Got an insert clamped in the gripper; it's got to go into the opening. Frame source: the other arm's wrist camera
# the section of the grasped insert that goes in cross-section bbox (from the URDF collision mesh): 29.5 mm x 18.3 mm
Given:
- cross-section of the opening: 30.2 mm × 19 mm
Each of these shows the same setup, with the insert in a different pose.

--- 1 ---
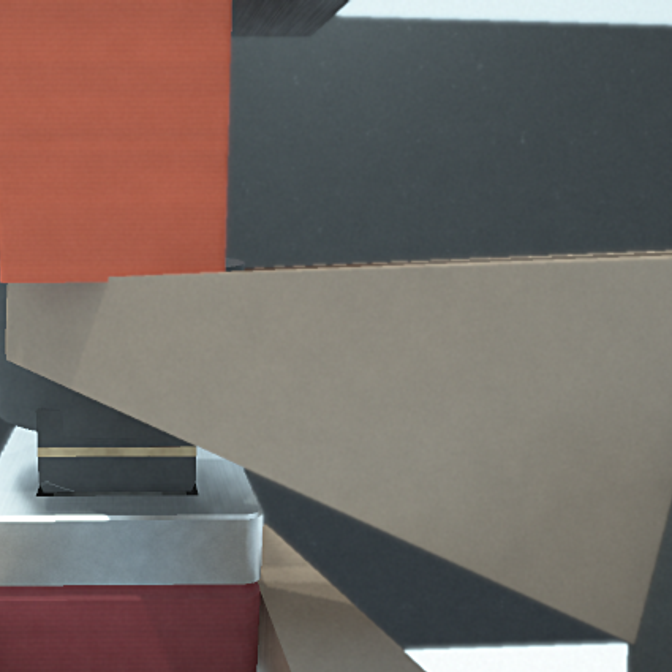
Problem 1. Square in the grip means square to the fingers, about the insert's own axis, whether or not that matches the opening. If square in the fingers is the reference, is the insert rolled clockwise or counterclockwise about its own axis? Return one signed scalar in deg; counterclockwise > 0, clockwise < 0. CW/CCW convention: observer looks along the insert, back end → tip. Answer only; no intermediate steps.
30
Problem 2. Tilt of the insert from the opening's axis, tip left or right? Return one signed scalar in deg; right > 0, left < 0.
0
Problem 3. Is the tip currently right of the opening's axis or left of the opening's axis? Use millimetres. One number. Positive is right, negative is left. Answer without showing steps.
0
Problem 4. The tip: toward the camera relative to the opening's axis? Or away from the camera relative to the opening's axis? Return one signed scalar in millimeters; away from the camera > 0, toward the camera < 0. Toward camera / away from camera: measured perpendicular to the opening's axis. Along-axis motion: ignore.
0
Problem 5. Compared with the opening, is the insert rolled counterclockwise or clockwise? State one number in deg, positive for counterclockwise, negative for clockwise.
0
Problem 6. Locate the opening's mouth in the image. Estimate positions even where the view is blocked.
(119, 459)
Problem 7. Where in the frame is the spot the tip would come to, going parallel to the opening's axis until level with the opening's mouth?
(119, 459)

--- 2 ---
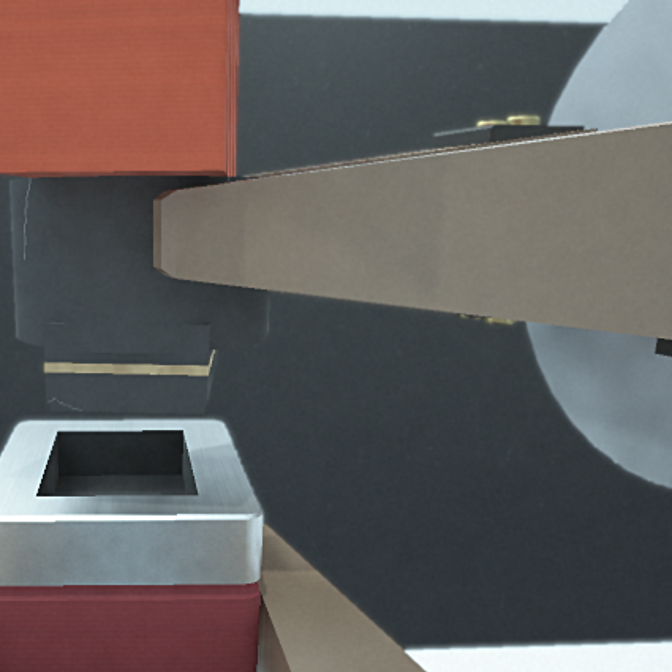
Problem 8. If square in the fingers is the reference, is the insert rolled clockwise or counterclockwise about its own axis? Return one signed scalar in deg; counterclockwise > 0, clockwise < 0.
-21
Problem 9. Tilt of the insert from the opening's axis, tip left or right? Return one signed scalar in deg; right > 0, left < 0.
0
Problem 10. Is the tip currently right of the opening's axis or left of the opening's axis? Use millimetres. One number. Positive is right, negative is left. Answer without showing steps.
3
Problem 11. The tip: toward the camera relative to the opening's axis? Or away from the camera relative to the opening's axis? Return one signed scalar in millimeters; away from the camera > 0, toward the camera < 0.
-1
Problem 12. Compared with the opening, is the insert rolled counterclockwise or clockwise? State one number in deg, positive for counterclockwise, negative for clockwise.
-8
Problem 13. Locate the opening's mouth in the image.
(119, 459)
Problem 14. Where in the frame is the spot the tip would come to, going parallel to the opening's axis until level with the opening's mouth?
(142, 461)
